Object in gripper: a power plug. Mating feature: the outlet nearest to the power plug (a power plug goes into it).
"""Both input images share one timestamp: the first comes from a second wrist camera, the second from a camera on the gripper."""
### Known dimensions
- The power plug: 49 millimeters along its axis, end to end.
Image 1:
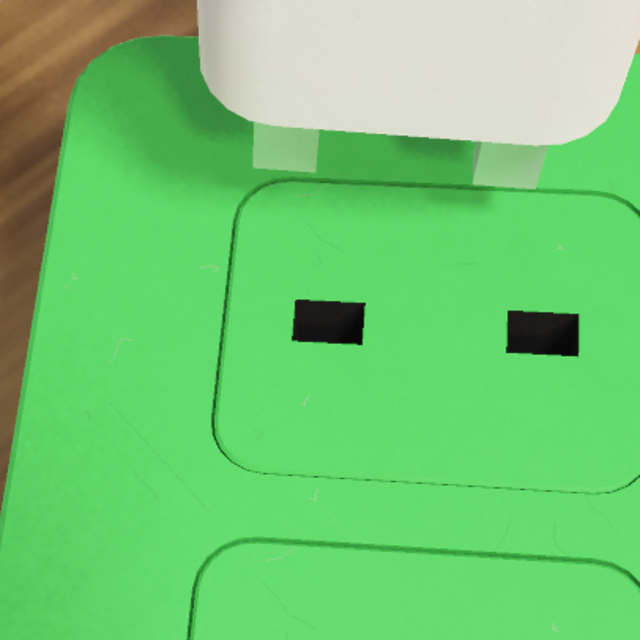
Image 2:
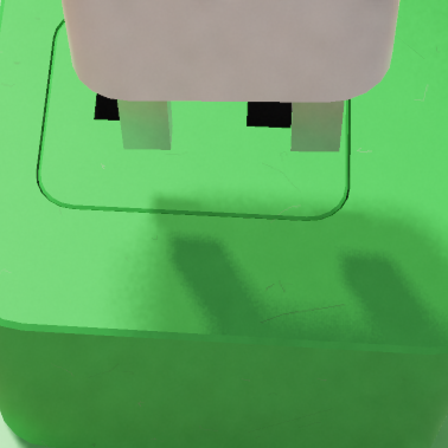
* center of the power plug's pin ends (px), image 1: [394, 164]
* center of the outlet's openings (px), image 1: [435, 327]
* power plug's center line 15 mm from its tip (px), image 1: [406, 80]
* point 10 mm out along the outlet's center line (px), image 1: [439, 277]
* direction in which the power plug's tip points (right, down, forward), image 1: [0.01, 0.38, 0.92]
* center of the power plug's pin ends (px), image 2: [231, 140]
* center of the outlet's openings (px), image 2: [196, 109]
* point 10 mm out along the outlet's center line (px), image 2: [197, 67]
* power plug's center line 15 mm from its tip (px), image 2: [229, 67]
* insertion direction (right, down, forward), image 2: [0.06, 0.44, 0.90]
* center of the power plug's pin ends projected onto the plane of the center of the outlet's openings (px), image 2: [227, 184]
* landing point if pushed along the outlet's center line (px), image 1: [392, 223]
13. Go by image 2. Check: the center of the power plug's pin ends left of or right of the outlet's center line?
right
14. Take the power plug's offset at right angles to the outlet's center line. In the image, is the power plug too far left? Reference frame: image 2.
No
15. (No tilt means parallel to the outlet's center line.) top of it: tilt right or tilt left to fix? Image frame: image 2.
right
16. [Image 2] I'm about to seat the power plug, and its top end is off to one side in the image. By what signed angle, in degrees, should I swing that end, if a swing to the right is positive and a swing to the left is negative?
3°
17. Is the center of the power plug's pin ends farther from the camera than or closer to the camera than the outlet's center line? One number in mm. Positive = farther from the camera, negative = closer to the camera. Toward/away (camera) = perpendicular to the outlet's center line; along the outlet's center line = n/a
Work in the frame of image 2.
-12
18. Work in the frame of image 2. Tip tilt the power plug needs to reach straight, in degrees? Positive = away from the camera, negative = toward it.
+3°
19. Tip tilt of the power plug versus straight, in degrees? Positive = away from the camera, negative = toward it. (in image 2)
-3°
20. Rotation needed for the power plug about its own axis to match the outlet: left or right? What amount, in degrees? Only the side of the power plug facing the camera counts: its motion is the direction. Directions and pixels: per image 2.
0°
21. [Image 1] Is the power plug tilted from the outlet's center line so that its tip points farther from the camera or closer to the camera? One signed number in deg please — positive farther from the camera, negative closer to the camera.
+3
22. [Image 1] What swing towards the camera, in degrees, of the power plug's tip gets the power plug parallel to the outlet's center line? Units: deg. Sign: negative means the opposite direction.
+3
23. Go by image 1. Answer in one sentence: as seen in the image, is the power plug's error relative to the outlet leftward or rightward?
Its error is leftward.
